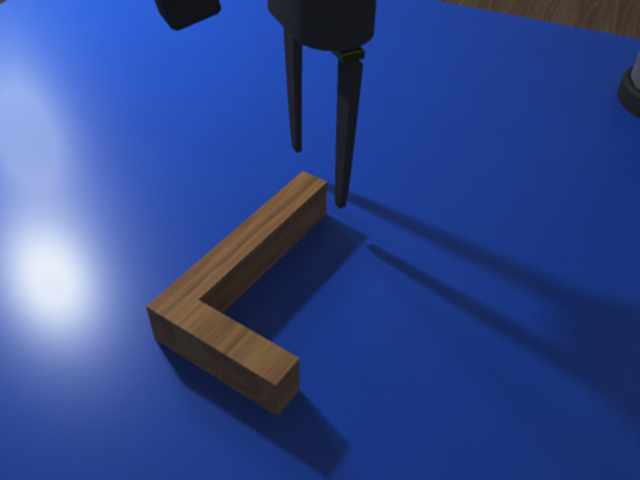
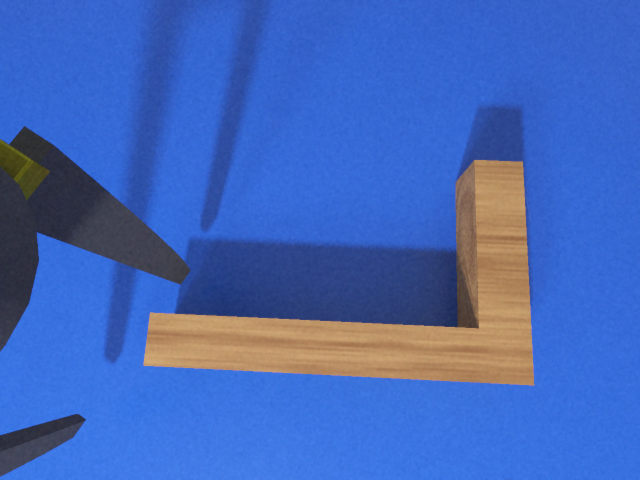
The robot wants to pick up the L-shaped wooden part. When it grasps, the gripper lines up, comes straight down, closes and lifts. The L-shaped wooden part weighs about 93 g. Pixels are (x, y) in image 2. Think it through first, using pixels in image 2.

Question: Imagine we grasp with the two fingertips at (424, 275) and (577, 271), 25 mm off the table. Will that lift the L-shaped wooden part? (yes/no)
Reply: Way in: clear.
The fingers overlap it by 6 mm from their tips.
Width at the pads: 21 mm
Once gripped, the pads press on it about 5° from head-on.
Weight: about 93 g
Center of mass: (387, 315), 53 mm horizontally from the middle of where it's gripped
The pads can hold that.
Answer: yes
